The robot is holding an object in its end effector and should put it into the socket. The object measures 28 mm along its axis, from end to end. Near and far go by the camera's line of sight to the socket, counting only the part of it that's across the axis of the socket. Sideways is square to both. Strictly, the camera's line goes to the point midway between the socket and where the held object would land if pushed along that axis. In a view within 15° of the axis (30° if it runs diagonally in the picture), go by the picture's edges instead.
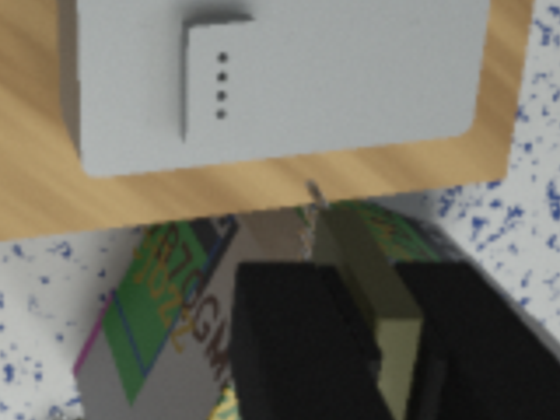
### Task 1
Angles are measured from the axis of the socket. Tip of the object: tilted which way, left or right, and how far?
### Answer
6° to the right
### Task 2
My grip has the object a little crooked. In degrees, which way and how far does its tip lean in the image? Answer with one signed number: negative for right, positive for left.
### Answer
-6°
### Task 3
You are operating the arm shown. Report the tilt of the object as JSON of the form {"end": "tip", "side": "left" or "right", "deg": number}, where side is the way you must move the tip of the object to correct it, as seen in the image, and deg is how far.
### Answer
{"end": "tip", "side": "left", "deg": 6}
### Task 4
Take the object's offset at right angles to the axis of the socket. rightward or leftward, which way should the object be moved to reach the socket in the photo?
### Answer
rightward
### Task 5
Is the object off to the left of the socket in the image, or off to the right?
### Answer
It's off to the left.
